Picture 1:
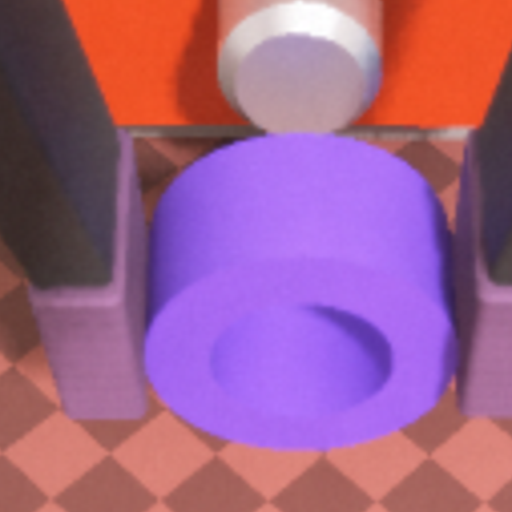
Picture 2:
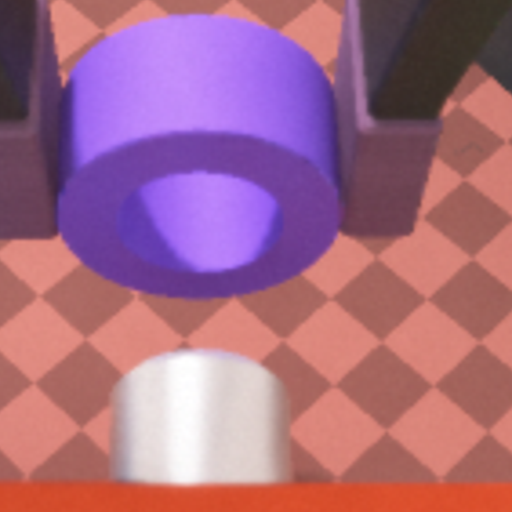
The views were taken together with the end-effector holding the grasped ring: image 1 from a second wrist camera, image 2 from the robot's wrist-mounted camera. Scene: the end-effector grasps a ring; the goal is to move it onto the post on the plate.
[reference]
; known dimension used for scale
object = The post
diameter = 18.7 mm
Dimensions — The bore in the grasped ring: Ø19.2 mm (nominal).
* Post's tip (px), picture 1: (299, 87)
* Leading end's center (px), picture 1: (300, 247)
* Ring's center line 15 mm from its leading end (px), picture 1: (301, 361)
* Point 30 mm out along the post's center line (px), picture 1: (298, 301)
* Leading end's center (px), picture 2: (199, 225)
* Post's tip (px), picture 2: (200, 382)
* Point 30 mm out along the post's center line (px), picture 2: (201, 149)
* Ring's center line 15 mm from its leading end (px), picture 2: (198, 119)
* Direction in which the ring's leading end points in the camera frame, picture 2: [0.02, 0.92, -0.38]
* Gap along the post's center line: 21.0 mm
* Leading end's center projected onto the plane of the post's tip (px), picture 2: (199, 391)
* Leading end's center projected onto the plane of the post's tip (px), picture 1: (301, 102)
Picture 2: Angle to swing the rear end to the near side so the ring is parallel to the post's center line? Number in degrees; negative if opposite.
0
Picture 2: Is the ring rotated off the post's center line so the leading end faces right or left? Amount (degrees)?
Right, 1 degree
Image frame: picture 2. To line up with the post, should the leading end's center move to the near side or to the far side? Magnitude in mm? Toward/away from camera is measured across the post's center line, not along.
Near side, 2.1 mm
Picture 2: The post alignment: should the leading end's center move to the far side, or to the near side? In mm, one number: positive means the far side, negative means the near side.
-2.1
